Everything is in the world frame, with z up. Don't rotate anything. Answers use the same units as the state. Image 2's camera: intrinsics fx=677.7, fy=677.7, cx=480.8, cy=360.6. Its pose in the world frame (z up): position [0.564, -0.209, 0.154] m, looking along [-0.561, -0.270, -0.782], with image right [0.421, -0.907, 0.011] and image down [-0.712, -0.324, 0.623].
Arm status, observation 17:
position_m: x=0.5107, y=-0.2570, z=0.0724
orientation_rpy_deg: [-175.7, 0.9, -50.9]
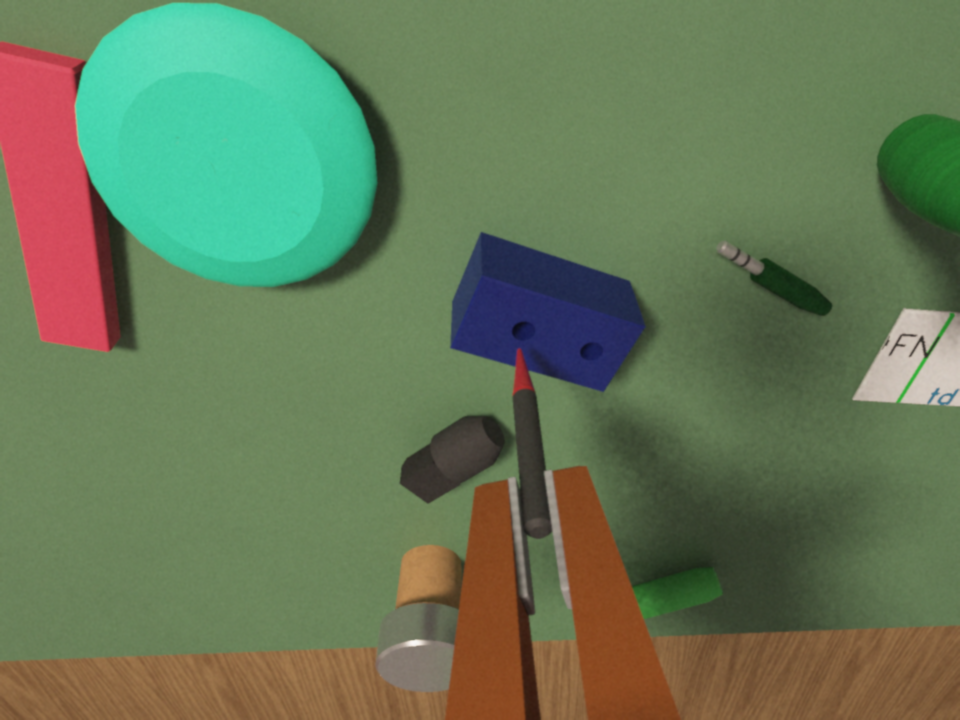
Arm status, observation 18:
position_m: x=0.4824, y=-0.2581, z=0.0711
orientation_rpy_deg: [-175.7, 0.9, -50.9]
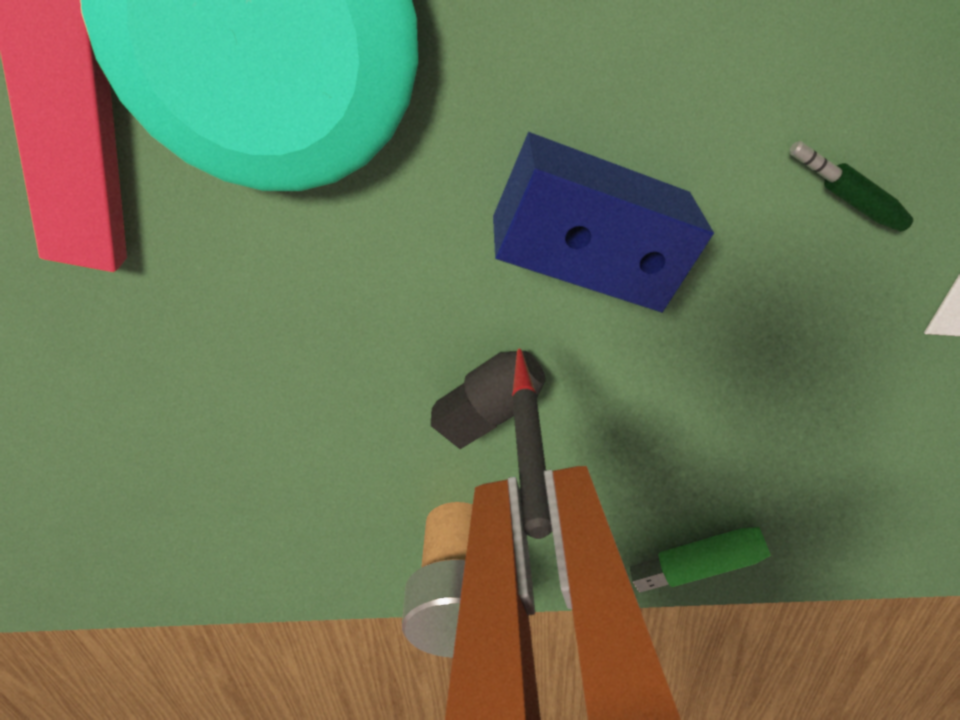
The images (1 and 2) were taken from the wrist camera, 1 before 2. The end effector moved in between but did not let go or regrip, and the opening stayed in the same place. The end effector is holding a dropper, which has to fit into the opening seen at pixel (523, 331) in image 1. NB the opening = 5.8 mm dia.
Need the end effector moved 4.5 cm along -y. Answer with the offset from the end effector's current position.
x=0.0000, y=-0.0450, z=0.0000
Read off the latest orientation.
[-175.7, 0.9, -50.9]
